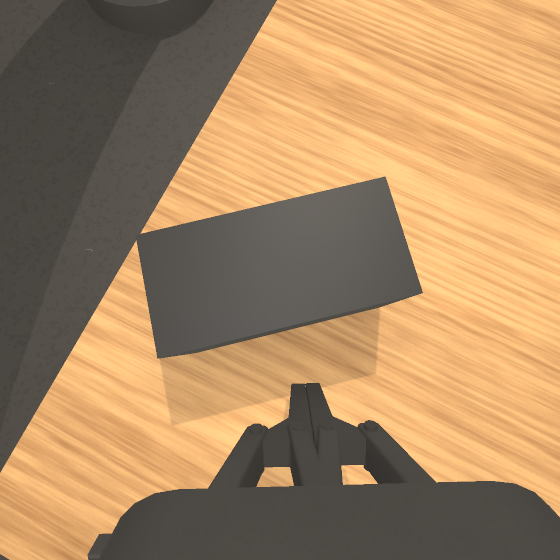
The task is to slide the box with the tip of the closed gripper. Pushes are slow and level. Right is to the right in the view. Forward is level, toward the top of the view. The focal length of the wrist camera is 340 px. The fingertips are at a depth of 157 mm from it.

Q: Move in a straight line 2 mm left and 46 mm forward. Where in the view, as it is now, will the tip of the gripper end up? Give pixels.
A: (300, 293)

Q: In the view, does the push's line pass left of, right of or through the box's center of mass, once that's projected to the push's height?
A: Right of it

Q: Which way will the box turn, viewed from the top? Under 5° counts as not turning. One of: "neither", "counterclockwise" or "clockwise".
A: counterclockwise

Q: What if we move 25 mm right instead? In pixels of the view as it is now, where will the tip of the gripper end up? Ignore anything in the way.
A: (360, 393)

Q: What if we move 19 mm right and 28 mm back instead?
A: (349, 459)

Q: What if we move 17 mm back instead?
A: (306, 433)
